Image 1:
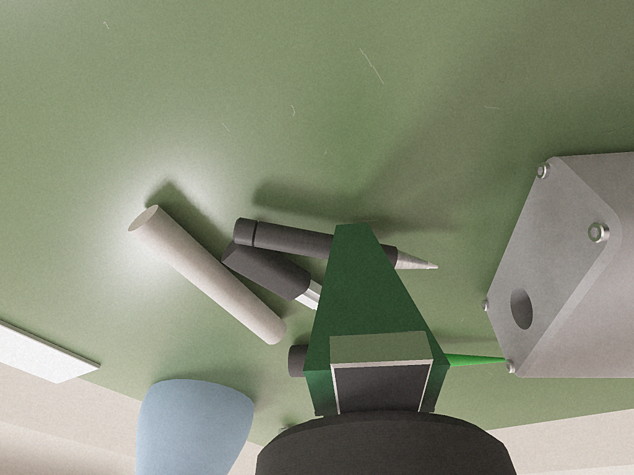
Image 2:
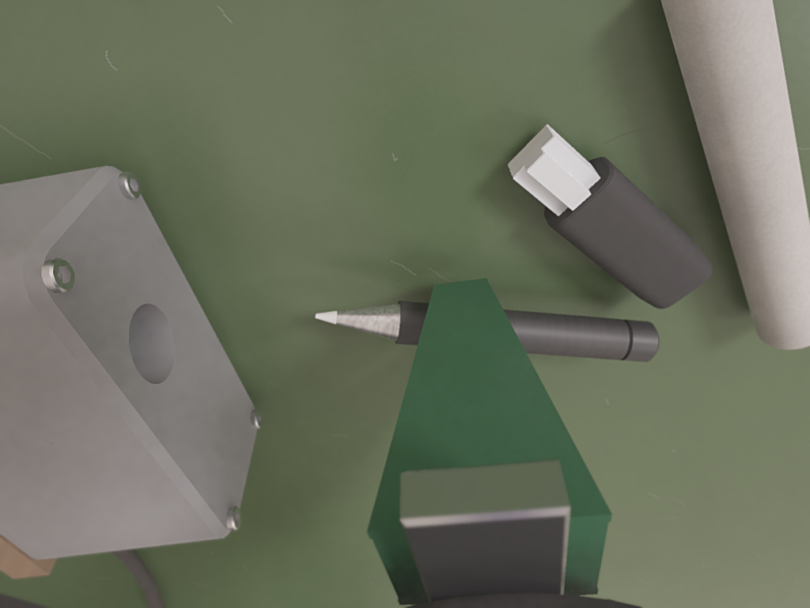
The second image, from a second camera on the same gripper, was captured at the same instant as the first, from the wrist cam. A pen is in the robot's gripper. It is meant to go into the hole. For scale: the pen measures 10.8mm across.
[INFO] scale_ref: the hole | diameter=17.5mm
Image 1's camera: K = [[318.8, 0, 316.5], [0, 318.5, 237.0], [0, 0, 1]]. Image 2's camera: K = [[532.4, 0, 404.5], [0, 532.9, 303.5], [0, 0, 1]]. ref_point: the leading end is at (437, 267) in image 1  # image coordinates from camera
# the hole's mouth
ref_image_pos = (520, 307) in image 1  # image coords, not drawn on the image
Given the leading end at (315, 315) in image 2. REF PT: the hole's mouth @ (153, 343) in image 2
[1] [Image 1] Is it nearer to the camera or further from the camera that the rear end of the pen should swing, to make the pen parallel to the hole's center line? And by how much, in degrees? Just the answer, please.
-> 13.6° further
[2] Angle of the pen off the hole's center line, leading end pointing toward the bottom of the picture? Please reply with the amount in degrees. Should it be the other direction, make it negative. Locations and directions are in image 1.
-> 10.9
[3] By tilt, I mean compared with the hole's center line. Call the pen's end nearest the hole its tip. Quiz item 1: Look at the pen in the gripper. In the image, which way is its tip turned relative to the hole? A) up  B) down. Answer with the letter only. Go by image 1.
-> B
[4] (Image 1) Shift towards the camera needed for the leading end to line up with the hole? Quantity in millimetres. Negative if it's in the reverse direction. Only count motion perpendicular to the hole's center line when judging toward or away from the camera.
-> 0.4
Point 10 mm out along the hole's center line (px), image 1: (495, 308)
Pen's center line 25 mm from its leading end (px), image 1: (382, 256)
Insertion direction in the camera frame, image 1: [0.99, -0.04, -0.11]
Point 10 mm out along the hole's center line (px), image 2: (197, 337)
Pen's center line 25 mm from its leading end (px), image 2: (416, 323)
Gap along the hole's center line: 31.8 mm
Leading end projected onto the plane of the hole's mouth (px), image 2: (192, 334)
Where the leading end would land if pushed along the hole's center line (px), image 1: (514, 264)
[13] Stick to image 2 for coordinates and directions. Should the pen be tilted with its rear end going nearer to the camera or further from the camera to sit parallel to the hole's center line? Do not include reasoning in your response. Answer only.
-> Nearer
